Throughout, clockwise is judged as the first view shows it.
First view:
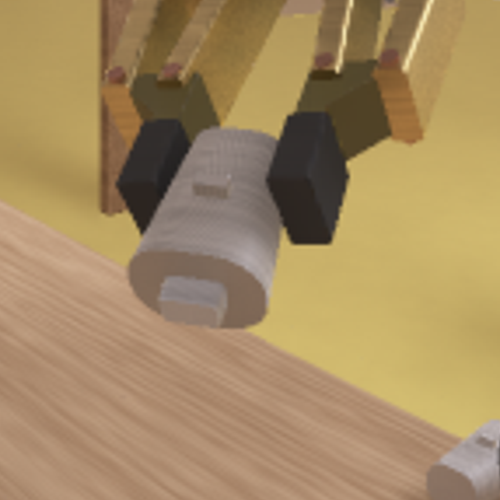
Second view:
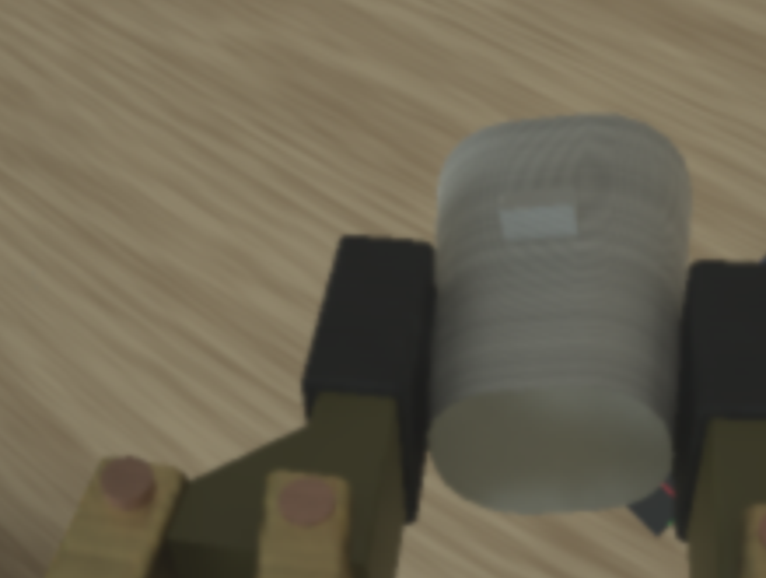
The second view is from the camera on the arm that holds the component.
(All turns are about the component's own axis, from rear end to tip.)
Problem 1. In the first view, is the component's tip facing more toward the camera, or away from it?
Toward
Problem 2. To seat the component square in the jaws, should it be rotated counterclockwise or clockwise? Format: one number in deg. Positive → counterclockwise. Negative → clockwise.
12
